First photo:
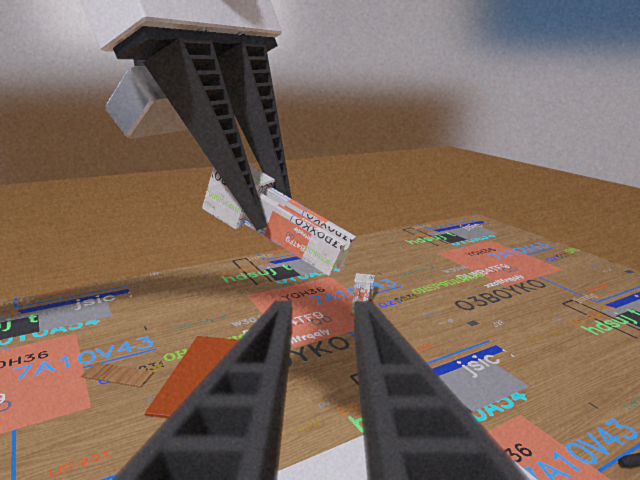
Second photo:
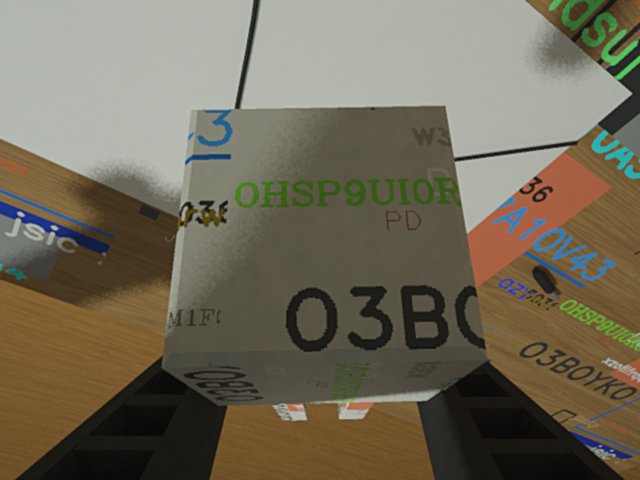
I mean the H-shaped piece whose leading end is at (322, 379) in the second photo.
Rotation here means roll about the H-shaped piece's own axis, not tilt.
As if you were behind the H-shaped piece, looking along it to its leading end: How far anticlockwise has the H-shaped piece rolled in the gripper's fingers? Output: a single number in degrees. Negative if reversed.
+2
